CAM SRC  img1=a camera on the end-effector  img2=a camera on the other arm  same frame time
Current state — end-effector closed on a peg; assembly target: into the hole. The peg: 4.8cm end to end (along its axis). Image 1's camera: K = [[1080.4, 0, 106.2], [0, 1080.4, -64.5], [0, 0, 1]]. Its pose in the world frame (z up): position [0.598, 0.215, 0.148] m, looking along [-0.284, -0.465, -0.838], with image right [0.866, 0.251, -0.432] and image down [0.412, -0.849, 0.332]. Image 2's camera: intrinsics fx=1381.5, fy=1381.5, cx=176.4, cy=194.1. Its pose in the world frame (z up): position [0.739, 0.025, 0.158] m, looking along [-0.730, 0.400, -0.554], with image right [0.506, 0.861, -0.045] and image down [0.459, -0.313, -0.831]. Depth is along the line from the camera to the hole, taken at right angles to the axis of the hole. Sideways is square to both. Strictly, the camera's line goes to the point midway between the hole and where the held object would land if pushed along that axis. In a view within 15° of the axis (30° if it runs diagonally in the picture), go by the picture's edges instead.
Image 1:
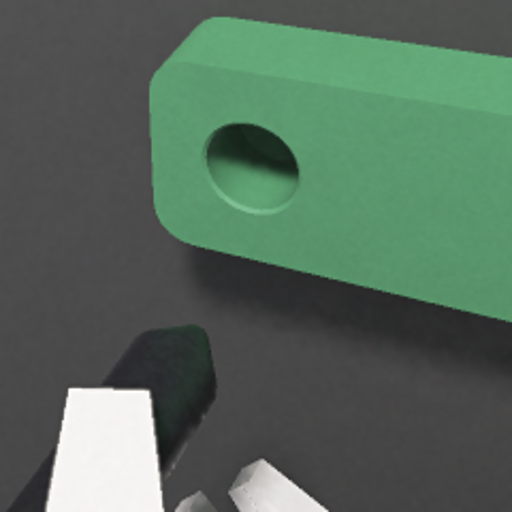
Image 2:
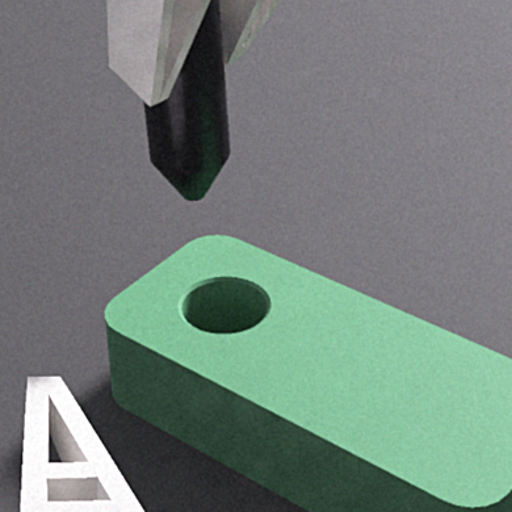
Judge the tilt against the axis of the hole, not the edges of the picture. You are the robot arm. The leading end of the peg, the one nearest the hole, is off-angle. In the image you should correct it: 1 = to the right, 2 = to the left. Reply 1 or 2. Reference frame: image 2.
2
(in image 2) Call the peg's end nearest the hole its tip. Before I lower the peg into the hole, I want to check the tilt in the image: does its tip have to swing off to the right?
No
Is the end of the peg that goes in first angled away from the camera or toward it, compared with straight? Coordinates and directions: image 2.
toward
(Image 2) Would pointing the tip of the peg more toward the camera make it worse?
Yes
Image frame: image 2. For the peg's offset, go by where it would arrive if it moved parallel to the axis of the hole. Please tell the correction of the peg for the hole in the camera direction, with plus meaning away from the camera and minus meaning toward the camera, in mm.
+7.5 mm
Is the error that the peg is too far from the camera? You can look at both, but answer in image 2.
No
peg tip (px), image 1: (196, 335)
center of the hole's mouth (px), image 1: (250, 169)
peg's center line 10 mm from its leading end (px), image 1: (162, 387)
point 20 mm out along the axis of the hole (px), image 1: (201, 247)
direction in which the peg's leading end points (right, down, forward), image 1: [0.48, -0.32, 0.81]
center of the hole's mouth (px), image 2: (224, 304)
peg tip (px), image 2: (194, 195)
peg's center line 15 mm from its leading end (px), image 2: (185, 106)
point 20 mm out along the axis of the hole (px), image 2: (221, 203)
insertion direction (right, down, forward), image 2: [0.05, 0.83, 0.55]
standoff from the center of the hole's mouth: 26.8 mm
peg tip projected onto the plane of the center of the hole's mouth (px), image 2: (200, 334)
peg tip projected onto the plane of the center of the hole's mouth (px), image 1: (262, 219)
